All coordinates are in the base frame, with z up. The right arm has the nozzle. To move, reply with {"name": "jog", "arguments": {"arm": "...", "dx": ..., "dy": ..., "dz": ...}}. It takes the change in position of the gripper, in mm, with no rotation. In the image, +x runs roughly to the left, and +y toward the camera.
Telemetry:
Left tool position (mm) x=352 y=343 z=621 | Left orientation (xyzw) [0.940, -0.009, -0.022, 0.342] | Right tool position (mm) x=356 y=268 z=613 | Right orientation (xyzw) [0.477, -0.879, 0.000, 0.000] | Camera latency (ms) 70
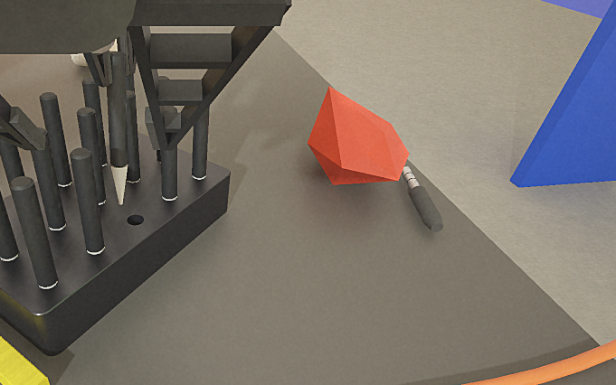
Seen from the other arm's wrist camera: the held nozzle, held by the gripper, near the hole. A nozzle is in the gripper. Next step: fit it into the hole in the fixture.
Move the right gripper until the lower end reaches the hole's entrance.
{"name": "jog", "arguments": {"arm": "right", "dx": -8, "dy": 5, "dz": -7}}
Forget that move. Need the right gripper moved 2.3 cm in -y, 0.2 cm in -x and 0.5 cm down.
{"name": "jog", "arguments": {"arm": "right", "dx": -2, "dy": -23, "dz": -5}}
